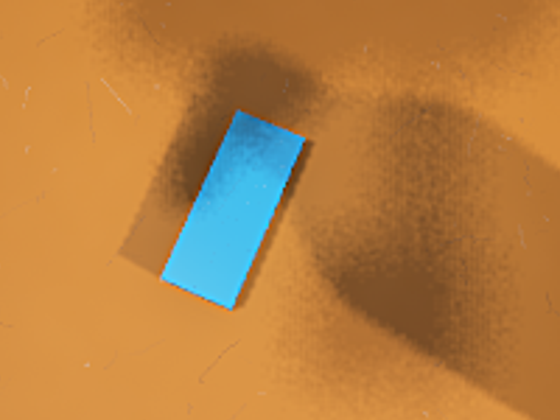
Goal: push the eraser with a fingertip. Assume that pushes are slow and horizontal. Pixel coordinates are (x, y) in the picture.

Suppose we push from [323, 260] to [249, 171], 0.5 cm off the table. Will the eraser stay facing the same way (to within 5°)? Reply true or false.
false
